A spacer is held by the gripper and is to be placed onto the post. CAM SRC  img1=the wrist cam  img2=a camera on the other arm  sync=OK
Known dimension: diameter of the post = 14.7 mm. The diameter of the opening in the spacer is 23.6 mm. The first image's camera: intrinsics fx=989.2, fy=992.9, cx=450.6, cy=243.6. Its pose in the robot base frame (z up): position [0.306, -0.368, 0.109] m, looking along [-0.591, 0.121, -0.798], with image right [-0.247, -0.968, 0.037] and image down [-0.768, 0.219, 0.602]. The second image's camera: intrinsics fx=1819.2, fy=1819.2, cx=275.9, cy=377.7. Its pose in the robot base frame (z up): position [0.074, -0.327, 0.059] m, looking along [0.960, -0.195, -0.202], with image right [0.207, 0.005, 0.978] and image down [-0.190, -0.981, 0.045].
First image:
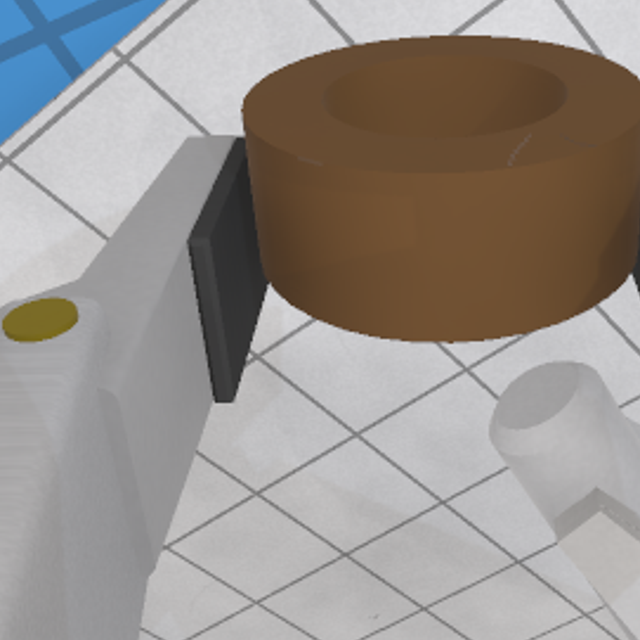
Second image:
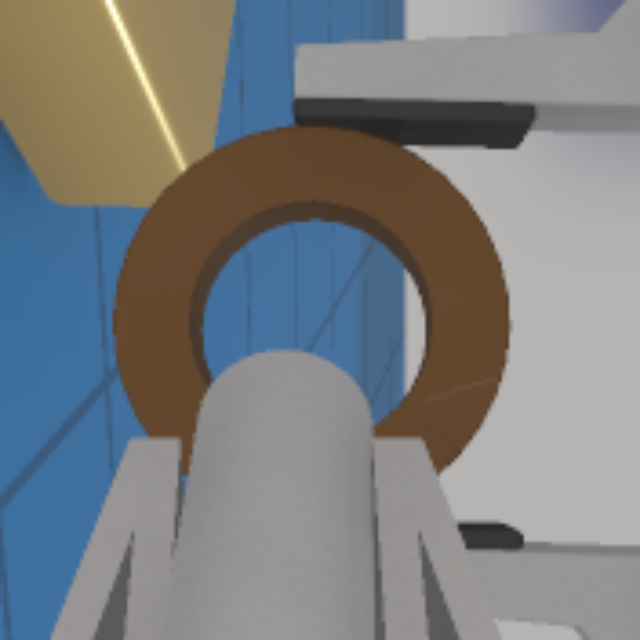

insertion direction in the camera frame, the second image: [-0.04, 0.45, -0.89]
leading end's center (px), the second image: x=310, y=322
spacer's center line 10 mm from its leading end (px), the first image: x=446, y=151
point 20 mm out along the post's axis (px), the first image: x=449, y=261
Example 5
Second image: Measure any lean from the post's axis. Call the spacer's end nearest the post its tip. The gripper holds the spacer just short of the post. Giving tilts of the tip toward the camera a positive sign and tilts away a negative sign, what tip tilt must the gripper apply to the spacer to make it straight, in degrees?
-28°
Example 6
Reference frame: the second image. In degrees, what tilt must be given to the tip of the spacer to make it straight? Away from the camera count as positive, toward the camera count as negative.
+28°
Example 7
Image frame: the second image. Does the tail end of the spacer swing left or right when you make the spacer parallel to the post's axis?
left
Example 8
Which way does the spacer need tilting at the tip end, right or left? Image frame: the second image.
Right
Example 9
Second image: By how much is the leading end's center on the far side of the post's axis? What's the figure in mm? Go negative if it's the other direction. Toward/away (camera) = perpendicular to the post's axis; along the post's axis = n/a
+1.5
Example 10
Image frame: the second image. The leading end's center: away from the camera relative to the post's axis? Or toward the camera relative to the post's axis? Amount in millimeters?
away, 1.5 mm
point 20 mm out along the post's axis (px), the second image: x=294, y=319
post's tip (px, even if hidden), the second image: x=286, y=417
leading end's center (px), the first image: x=449, y=241
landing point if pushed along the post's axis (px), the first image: x=550, y=397
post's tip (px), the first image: x=536, y=394
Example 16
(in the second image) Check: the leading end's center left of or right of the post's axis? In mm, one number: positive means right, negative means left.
+1.6
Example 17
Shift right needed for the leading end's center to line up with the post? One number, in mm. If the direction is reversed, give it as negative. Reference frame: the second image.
-1.6
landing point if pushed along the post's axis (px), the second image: x=303, y=434
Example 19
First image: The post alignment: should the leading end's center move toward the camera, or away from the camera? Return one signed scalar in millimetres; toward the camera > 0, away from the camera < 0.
-1.9
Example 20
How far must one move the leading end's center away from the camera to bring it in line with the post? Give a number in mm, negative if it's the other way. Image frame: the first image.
+1.9
